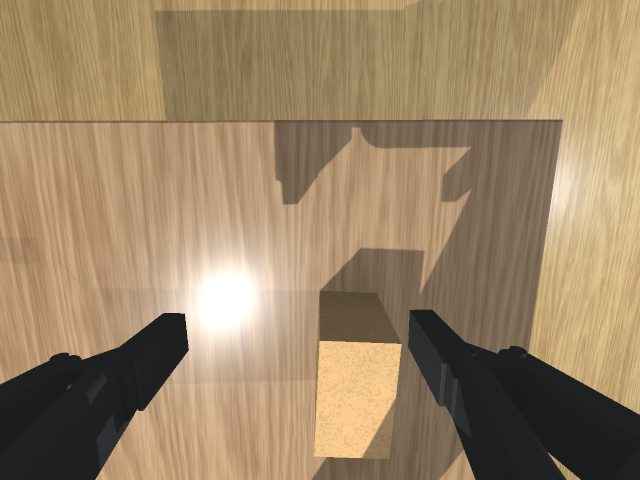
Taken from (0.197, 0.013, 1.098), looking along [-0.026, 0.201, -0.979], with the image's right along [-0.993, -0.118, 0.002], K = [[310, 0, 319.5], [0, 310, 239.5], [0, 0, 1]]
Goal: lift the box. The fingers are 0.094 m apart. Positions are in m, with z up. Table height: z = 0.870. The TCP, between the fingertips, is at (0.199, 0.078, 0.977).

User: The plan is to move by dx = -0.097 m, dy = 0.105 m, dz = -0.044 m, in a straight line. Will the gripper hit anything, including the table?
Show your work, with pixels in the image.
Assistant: Path of the gripper's tip: (297, 330) to (436, 463)
Height above the table: 0.107 m to 0.063 m
After 0.112 m, a finger hits the box at (327, 427).
Answer: Yes
